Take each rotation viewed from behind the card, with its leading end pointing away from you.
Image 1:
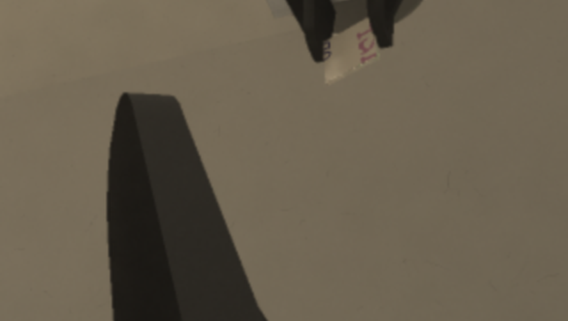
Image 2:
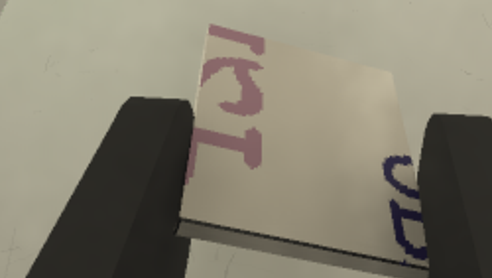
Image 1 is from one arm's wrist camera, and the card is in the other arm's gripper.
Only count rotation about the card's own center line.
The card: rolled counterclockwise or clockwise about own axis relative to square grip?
Clockwise

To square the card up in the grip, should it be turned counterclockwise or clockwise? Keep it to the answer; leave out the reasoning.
Counterclockwise
